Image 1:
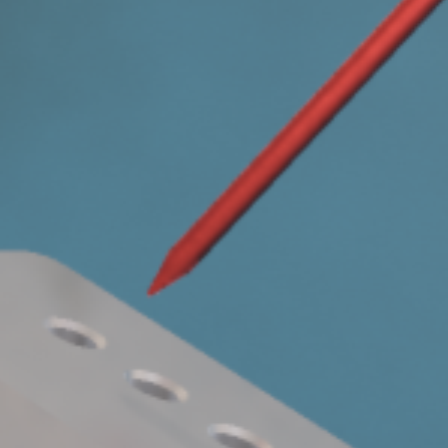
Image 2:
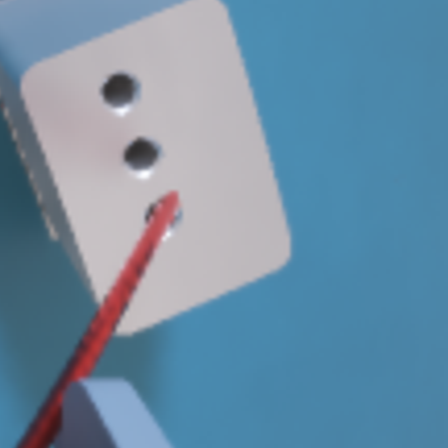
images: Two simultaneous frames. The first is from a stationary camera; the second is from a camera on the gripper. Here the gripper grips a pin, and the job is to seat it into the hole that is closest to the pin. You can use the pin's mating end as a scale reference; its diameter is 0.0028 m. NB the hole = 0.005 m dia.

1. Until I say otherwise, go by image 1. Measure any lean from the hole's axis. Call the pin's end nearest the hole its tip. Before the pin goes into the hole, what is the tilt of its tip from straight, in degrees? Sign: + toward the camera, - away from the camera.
+22°

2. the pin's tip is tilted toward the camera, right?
yes

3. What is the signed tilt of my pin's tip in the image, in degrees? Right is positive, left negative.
-22°

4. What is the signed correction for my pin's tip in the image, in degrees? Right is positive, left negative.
22°

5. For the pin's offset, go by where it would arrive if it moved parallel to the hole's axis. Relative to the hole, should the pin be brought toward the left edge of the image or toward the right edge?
It should be brought toward the right edge.

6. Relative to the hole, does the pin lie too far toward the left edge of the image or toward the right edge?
It lies too far toward the left edge.
